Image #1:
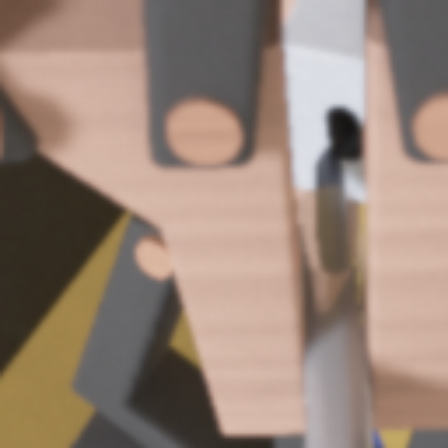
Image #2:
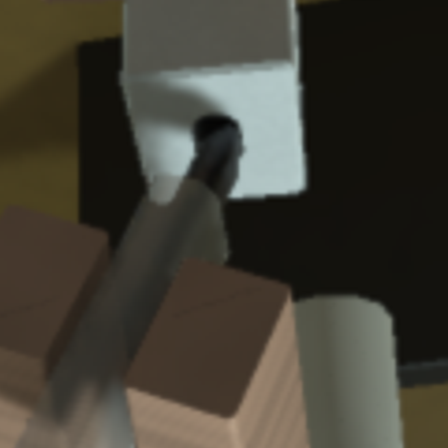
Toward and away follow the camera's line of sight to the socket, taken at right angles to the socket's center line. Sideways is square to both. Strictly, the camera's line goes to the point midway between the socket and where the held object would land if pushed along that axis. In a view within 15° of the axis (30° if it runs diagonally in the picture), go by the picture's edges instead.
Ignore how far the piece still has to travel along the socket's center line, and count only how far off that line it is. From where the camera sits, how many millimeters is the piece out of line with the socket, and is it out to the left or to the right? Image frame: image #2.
1.1 mm, to the right
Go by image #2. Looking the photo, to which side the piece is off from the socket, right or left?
Right
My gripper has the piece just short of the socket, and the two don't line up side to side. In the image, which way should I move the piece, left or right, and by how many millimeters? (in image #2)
Left, 1.1 mm
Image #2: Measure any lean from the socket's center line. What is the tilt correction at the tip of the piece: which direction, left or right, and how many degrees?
Left, 22°
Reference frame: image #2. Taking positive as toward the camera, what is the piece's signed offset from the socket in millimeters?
+1.8 mm
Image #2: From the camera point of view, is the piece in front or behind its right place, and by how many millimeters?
In front, 1.8 mm
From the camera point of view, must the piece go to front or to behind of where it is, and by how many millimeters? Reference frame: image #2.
To behind, 1.8 mm
